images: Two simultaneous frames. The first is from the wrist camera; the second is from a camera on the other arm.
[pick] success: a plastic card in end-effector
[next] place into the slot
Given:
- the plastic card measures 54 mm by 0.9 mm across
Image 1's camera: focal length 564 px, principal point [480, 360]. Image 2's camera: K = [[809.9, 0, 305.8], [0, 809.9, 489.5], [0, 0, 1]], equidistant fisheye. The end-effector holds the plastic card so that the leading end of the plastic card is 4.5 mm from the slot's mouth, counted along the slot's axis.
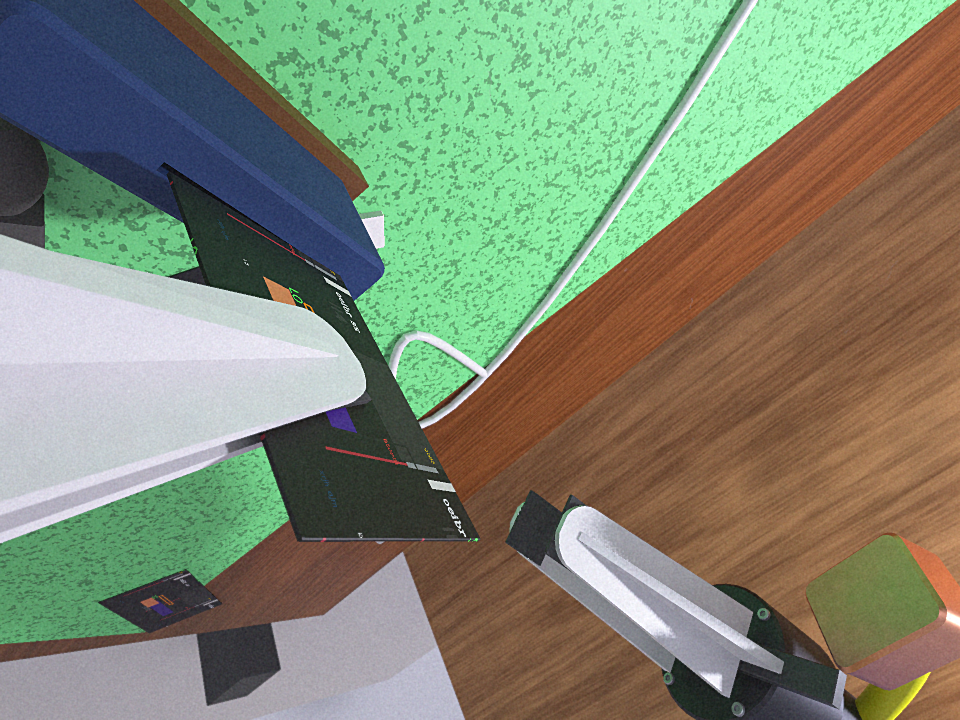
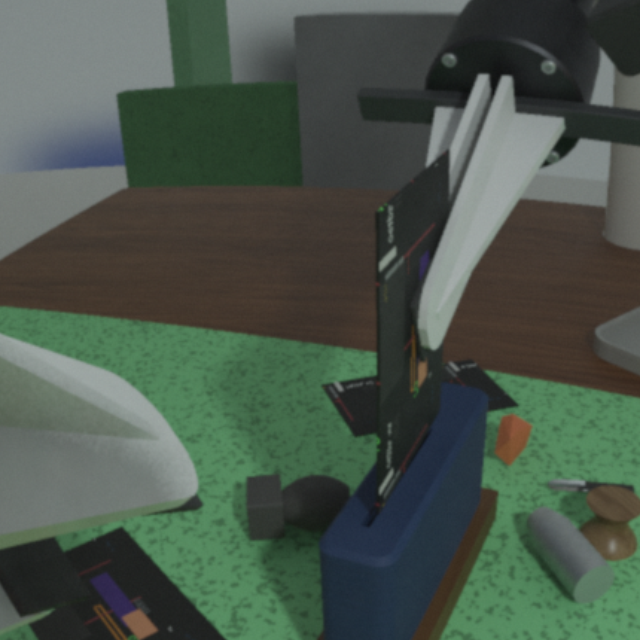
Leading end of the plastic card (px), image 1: [267, 232]
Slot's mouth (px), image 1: [262, 231]
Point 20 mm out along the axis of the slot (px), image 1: [279, 283]
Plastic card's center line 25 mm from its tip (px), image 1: [299, 301]
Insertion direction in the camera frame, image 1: [-0.41, -0.74, 0.54]
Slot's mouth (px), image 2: [400, 473]
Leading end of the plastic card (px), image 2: [410, 458]
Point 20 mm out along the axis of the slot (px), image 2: [401, 414]
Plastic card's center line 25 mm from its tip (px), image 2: [413, 387]
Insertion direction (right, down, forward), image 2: [0.05, 0.82, 0.58]
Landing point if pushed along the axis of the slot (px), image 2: [410, 471]
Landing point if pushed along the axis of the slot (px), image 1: [263, 221]
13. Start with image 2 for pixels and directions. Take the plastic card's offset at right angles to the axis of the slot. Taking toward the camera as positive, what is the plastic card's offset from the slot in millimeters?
-1 mm
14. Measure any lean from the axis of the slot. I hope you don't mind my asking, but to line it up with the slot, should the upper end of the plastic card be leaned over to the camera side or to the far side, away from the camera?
Far side
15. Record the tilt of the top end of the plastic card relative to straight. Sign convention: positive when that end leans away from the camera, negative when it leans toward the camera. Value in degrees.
-5°
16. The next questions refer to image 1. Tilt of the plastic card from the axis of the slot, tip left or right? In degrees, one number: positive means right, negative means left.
-4
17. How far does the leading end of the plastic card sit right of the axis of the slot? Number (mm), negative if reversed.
1
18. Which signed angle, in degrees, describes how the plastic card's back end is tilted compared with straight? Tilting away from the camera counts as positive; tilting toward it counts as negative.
+2°
